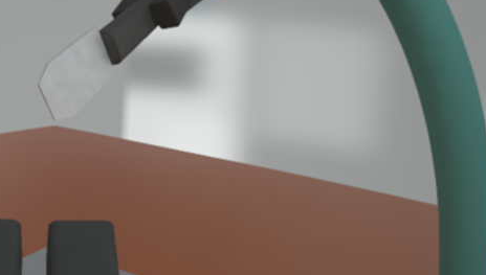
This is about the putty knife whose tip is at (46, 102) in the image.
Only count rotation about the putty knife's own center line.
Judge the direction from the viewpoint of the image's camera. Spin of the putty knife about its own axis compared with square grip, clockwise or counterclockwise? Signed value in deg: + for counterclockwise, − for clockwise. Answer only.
-3
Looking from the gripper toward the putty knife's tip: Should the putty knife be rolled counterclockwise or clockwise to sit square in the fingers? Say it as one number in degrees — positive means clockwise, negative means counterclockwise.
3
